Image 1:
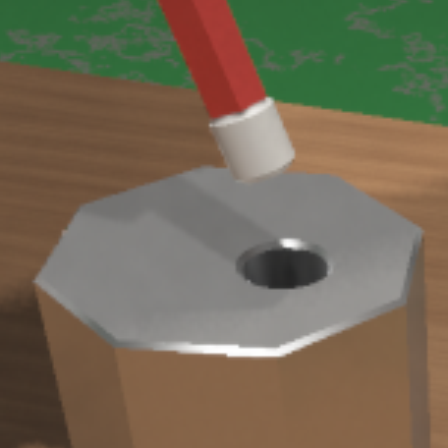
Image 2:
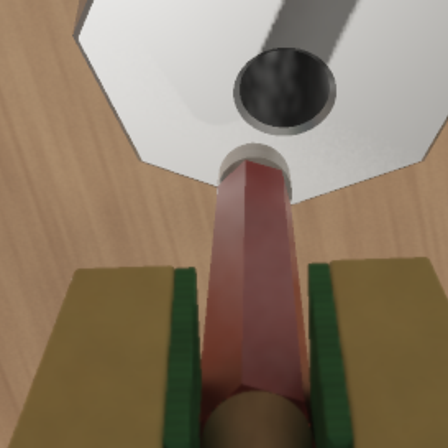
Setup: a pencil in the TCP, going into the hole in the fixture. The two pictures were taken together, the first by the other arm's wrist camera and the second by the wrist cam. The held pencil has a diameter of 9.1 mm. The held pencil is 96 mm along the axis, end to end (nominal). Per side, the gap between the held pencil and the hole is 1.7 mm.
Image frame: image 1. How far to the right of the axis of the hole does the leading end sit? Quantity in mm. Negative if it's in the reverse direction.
-1.1
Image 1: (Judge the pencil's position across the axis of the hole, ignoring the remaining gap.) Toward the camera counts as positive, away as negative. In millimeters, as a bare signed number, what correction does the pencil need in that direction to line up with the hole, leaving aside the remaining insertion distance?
-4.9
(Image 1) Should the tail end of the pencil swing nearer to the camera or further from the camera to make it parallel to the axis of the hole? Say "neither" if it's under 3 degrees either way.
nearer
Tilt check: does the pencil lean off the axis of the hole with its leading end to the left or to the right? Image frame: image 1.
right
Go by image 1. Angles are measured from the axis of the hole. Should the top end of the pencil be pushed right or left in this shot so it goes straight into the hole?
Right.
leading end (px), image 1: (267, 172)
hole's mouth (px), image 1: (285, 264)
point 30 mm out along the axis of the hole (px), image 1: (264, 65)
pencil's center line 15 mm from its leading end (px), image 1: (220, 65)
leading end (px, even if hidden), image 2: (254, 176)
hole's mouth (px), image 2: (284, 92)
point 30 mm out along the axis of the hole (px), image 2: (296, 225)
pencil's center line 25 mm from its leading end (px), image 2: (254, 233)
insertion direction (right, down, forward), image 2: [-0.01, -0.49, 0.87]
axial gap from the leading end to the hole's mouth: 17.1 mm
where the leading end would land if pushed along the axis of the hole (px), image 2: (251, 104)
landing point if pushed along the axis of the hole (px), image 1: (278, 281)
